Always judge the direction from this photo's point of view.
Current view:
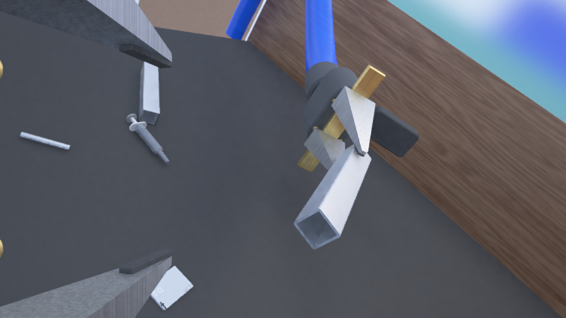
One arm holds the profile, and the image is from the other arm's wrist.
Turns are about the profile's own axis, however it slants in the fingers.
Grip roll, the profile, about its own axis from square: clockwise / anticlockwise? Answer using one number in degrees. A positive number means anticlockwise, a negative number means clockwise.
-18
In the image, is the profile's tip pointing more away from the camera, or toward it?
Toward
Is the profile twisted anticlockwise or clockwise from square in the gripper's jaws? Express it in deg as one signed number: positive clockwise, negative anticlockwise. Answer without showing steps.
18
